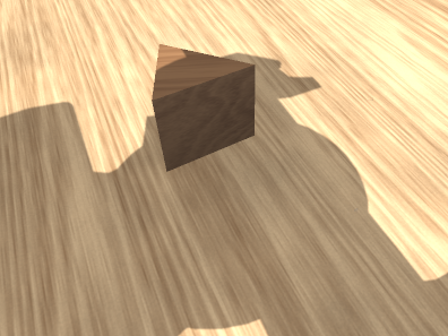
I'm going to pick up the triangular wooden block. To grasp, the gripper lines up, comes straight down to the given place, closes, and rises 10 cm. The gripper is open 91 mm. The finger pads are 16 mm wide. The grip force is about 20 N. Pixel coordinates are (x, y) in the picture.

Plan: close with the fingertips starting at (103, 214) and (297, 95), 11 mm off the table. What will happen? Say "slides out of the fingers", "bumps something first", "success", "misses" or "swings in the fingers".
success
